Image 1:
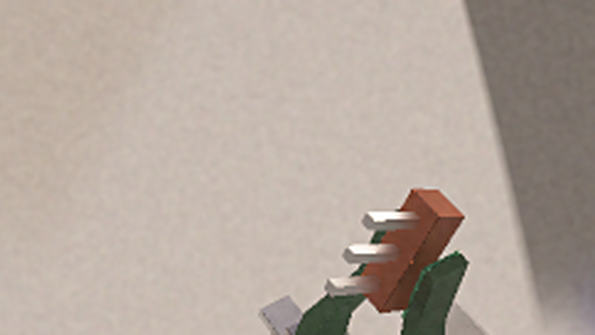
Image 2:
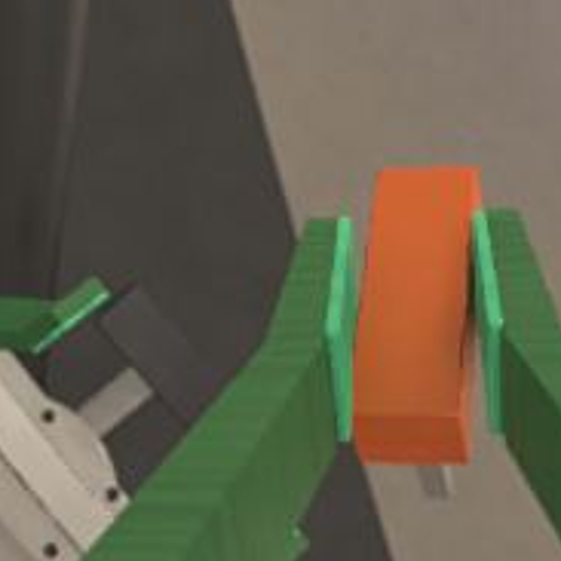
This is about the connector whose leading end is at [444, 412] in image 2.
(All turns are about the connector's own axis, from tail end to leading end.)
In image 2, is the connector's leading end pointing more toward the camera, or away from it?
Away
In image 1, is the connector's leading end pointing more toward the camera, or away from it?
Toward
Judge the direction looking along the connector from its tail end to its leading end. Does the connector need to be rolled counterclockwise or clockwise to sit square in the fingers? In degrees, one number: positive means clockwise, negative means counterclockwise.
-7
